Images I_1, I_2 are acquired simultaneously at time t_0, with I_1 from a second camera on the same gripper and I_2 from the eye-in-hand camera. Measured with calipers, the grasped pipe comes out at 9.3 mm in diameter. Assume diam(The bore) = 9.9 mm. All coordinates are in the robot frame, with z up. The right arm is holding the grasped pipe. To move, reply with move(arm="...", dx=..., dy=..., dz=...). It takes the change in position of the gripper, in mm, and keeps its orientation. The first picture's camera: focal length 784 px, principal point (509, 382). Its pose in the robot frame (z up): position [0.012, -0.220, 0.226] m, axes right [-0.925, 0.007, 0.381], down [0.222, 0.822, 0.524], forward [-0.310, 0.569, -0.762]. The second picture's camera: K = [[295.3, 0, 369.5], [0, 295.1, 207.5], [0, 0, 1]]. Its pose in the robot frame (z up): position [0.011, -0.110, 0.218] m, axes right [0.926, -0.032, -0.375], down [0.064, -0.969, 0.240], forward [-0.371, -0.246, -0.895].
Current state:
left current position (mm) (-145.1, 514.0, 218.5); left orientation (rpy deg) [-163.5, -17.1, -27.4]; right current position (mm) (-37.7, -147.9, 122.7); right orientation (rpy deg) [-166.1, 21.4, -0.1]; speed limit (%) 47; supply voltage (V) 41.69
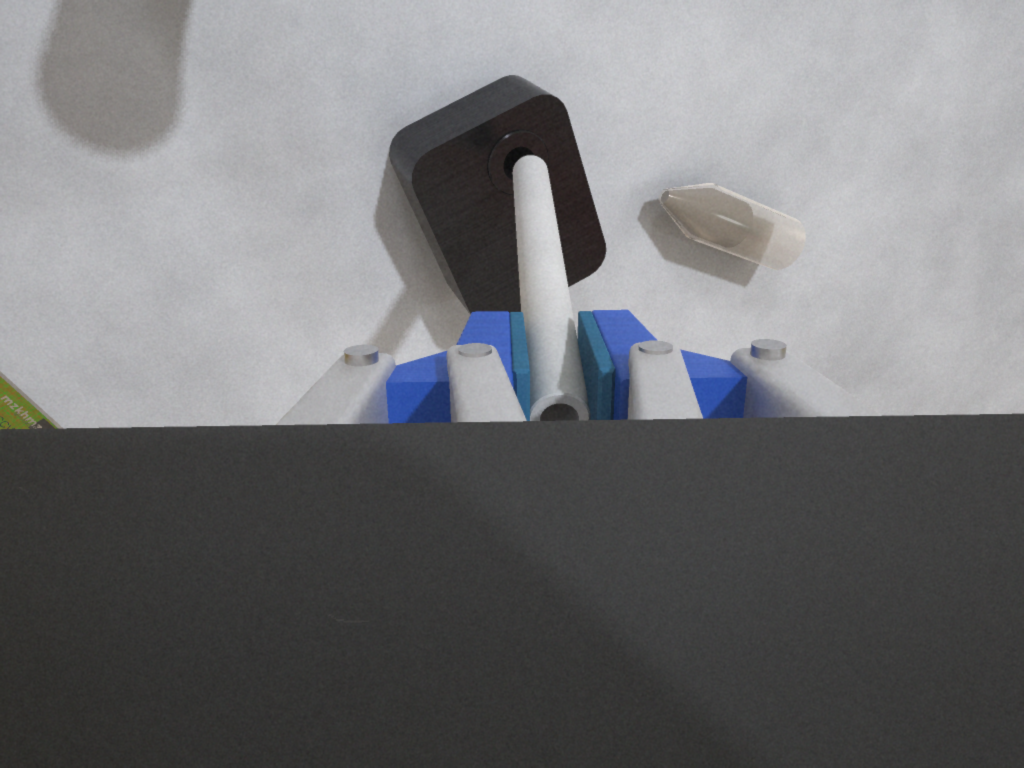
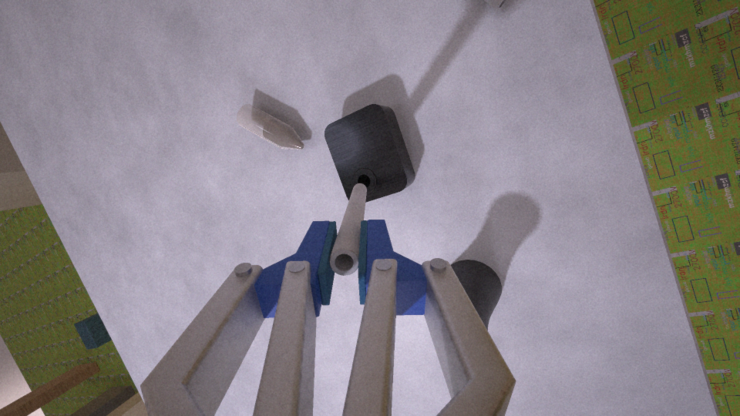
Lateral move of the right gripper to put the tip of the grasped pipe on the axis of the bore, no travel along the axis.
move(arm="right", dx=-3.7, dy=3.3, dz=0.0)
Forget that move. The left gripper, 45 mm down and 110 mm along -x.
move(arm="left", dx=-110.0, dy=0.0, dz=-45.0)
